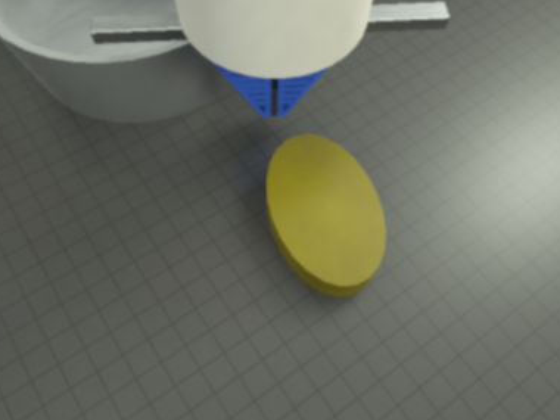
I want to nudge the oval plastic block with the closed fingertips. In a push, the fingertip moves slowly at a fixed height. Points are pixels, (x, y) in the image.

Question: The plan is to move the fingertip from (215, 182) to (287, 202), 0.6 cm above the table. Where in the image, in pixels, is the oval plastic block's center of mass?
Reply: (323, 211)

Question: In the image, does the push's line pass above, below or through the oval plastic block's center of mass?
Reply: Through it

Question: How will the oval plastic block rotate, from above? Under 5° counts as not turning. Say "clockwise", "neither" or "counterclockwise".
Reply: neither
